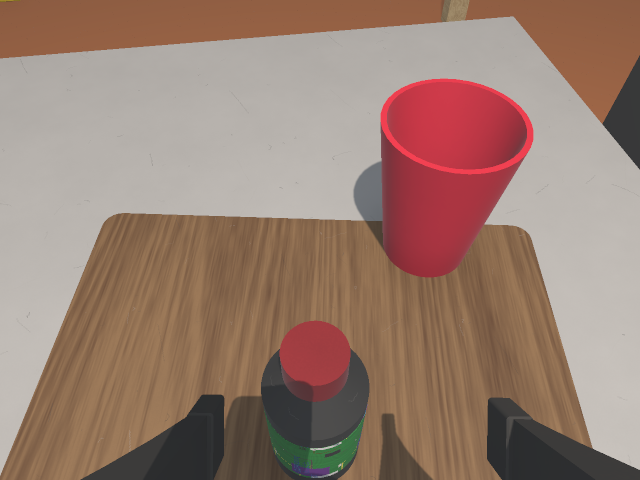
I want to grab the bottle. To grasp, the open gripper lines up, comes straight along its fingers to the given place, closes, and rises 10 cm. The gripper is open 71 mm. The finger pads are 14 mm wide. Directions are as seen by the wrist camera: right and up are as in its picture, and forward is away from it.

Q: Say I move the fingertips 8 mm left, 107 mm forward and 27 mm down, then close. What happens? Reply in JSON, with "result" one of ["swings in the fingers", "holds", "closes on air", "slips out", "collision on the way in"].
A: {"result": "holds"}
